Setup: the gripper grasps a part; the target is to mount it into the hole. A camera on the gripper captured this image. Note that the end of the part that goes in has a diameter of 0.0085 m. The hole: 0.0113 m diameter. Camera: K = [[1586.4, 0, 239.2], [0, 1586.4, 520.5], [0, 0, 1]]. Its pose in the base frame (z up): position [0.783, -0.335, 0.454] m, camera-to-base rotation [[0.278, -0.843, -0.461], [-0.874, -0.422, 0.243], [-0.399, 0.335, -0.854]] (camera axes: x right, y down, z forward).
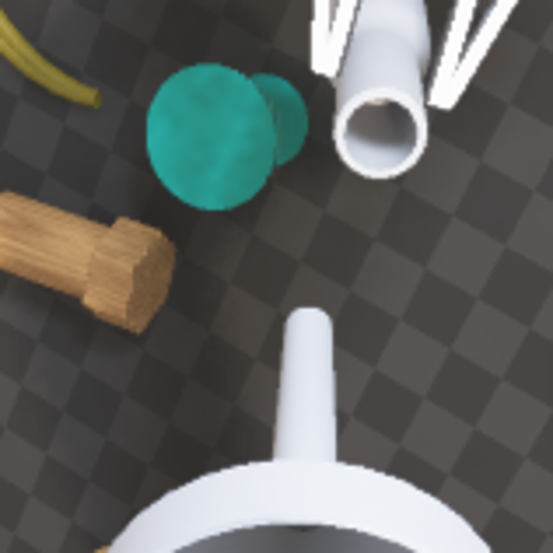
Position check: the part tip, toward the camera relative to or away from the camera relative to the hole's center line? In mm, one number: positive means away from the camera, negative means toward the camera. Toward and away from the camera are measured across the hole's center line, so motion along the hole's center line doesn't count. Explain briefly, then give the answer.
Tip at (308, 328), hole at (380, 134)
Gap along the axis ≈ 25.9 mm
Pushed straight in, it lands at (311, 260)
Its miss has a component of 124.8 px away from the camera
Scale that way ≈ 6.15 px/mm
Offset = 124.8 / 6.15 = 20.3 mm
Answer: 20.3
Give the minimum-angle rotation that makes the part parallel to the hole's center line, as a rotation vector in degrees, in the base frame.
[-1, 1, 0]
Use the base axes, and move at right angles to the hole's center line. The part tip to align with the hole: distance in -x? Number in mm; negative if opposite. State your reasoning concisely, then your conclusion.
Move right ≈ 10.6 mm, along [0.30, -0.89, -0.34]
Move away from the camera ≈ -20.3 mm, along [-0.95, -0.26, -0.17]
x: 10.6 × 0.3 + -20.3 × -0.95 = 22.5 mm
Answer: -22.5
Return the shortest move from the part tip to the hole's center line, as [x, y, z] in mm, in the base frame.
[22.5, -4.2, -0.1]
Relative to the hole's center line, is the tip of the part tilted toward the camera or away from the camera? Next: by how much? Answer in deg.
1° toward
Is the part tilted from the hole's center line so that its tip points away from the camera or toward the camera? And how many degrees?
1° toward
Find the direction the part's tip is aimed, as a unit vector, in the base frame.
[0.08, 0.39, -0.92]
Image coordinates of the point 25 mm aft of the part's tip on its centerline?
(305, 411)
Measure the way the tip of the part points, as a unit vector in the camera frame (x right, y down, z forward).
[0.05, -0.54, 0.84]
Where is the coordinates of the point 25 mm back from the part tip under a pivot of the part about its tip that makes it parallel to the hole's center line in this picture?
(304, 408)
